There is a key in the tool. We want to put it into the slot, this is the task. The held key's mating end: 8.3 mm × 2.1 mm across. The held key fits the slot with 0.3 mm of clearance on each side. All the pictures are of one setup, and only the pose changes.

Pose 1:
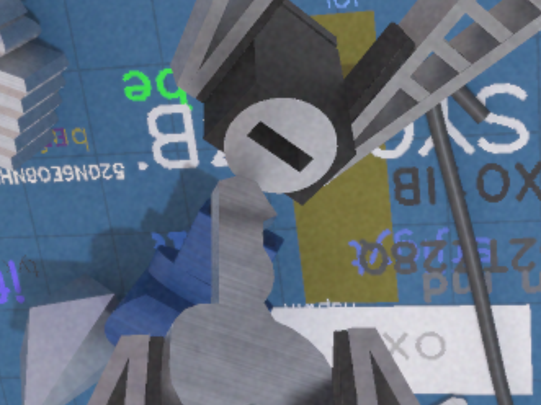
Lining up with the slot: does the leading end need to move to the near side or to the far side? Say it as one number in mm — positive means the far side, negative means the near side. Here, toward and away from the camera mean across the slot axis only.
-5.3

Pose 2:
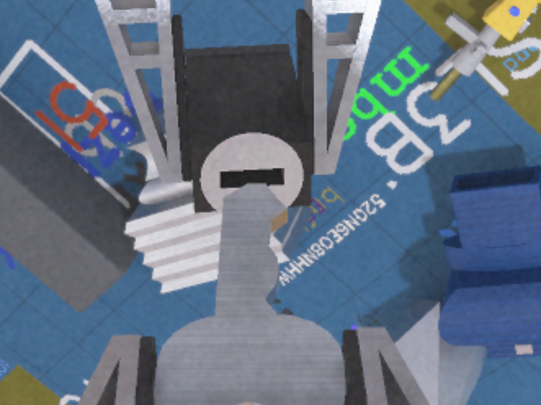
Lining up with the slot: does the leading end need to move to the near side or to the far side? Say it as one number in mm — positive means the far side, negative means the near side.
3.7

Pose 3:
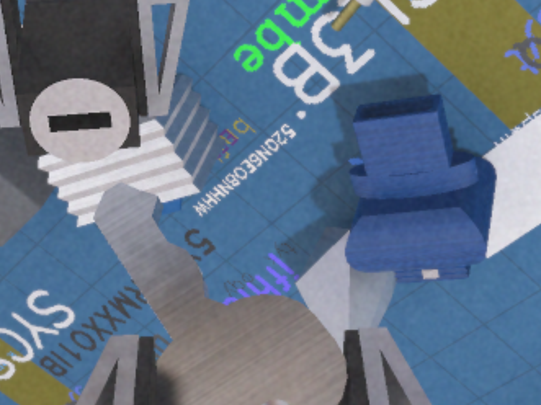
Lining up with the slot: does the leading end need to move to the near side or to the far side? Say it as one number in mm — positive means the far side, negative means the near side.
5.2

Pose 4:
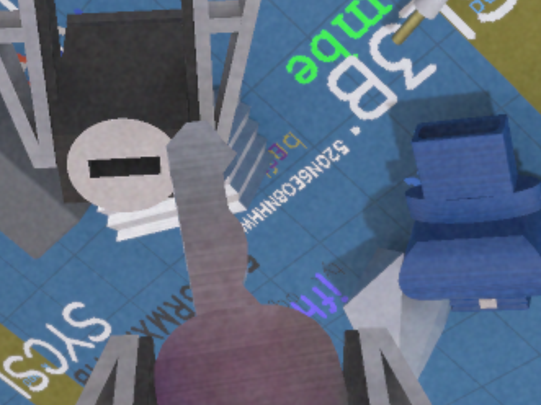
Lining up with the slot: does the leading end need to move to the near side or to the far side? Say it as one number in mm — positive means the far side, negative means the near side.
6.9

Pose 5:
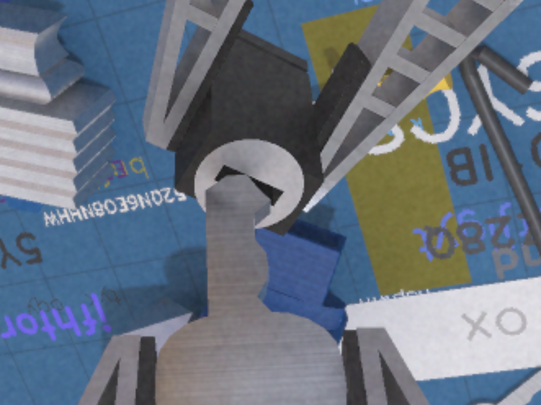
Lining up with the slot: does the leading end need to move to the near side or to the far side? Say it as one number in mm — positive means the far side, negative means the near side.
1.2

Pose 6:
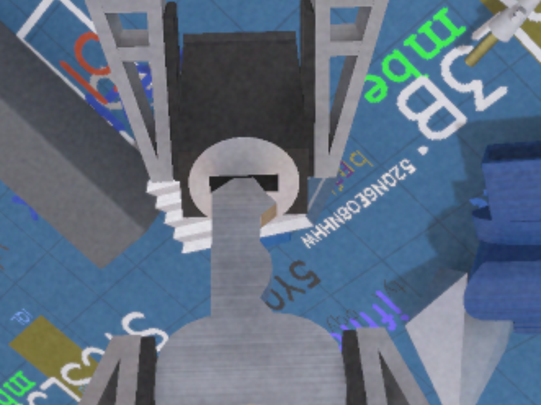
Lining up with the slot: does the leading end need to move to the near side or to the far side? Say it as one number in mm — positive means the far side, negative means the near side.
0.0

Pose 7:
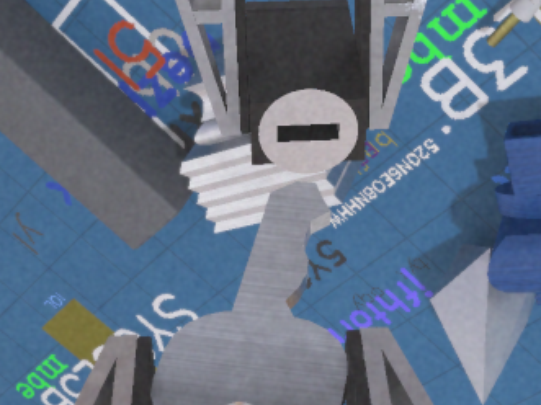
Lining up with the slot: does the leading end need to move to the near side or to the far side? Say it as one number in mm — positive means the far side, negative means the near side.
3.1

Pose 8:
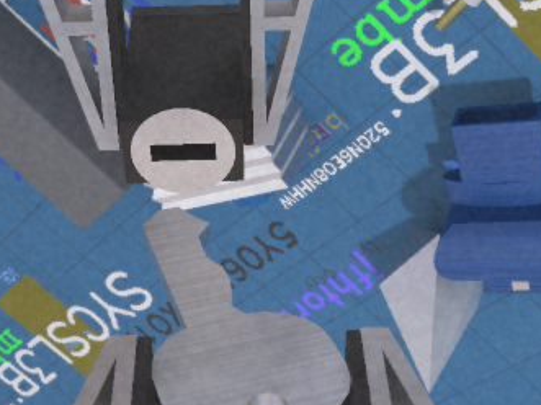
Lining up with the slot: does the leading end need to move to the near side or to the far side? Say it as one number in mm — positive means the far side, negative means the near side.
-1.7
